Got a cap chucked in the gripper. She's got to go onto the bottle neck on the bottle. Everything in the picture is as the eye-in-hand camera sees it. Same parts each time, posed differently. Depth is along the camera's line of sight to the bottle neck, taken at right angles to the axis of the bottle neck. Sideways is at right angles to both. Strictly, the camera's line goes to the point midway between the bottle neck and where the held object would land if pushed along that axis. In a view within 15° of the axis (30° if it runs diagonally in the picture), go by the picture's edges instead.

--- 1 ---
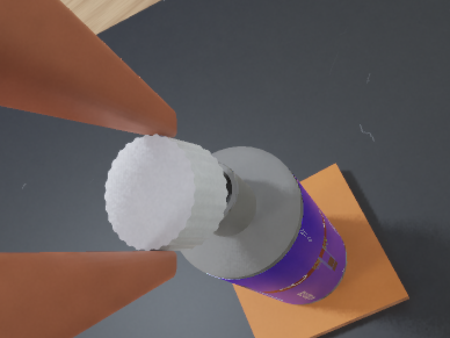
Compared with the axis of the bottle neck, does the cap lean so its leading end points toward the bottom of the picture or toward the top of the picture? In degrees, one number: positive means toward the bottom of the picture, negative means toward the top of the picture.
-9.5
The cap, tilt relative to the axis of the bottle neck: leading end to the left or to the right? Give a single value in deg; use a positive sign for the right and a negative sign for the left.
11.2
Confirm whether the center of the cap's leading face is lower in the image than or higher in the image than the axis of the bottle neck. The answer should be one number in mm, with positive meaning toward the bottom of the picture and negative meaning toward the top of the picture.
5.2
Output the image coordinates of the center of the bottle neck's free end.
[206, 192]

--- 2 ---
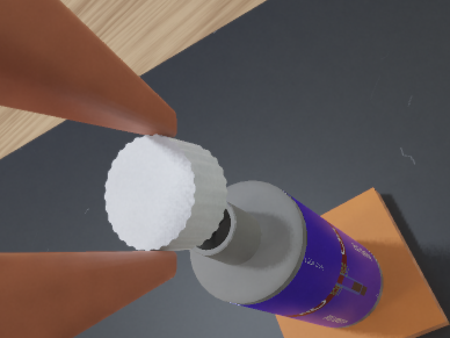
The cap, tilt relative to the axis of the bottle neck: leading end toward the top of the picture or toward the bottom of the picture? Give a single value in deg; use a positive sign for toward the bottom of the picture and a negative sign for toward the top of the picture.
-11.1
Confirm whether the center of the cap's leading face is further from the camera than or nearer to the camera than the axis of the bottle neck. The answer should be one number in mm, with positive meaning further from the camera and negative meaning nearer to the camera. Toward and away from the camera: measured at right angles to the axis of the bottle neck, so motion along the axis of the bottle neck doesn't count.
-8.7
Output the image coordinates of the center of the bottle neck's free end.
[209, 225]

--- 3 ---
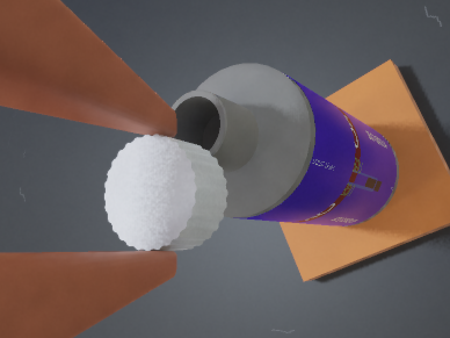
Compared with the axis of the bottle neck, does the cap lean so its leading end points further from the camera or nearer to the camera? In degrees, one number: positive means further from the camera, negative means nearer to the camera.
0.0
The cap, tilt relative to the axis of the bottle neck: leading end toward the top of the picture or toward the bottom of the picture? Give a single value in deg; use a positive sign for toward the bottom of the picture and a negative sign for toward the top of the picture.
0.0
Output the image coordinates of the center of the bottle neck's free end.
[193, 127]

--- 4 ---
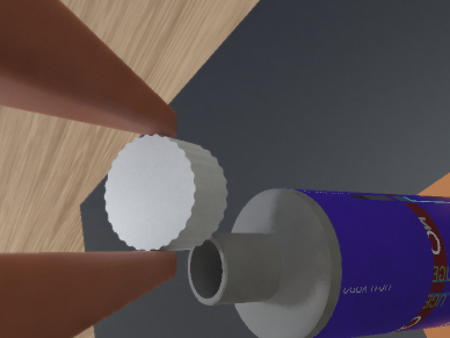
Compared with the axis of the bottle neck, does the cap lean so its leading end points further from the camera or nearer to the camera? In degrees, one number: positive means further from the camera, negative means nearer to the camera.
24.6
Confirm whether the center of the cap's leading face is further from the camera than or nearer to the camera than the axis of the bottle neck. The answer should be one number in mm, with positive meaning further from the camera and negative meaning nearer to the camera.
0.7
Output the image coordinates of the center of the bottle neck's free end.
[205, 269]

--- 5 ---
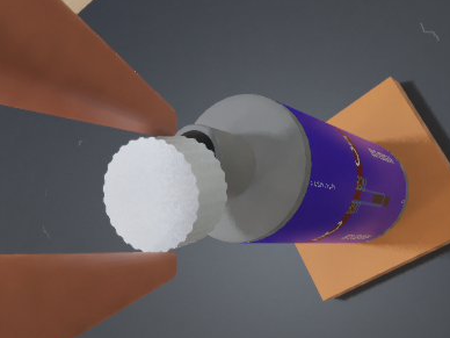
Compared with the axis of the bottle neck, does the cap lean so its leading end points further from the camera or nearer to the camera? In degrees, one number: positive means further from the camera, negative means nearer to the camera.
8.0
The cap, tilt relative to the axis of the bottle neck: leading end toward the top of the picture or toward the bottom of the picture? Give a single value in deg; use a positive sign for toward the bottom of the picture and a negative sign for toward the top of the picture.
-9.0
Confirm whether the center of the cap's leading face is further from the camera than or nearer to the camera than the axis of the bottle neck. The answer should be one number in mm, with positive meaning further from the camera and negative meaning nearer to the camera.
-1.7
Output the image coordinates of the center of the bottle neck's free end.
[191, 159]

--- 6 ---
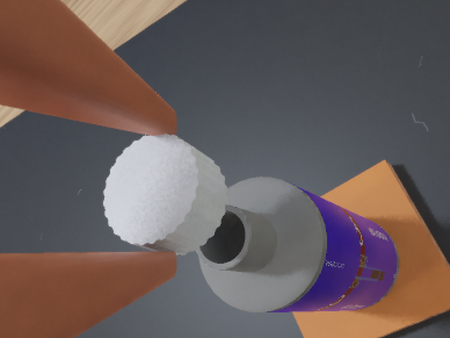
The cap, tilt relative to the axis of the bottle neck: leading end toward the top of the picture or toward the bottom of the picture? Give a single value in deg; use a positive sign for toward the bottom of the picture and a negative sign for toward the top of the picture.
6.4
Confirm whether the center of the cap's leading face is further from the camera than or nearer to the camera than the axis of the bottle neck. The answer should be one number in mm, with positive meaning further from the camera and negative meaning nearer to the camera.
1.2
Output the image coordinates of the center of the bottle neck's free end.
[221, 236]

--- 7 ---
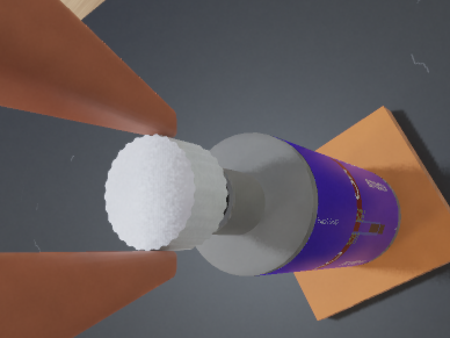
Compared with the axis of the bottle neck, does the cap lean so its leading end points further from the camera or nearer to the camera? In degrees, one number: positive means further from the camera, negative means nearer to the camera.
0.0
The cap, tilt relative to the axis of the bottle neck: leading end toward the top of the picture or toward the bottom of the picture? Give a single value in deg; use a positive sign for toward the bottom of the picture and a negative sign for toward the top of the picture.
0.0
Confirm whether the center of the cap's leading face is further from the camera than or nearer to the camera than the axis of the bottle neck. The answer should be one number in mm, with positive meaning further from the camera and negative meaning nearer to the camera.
0.0
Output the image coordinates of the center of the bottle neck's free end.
[204, 199]

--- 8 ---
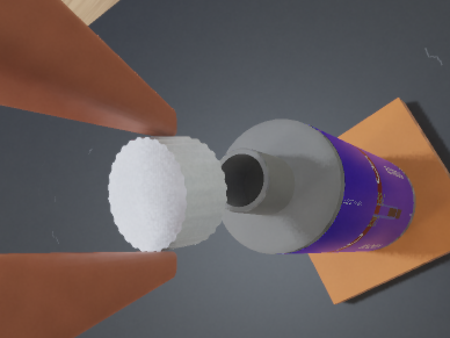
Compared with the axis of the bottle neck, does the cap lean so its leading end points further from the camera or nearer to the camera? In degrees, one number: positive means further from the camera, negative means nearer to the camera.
-6.9
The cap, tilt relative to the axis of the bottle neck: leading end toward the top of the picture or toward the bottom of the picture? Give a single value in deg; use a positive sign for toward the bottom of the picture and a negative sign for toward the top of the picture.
-9.7
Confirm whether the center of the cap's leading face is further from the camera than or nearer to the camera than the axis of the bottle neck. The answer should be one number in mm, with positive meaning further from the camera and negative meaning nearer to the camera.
0.4
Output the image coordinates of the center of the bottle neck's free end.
[239, 180]
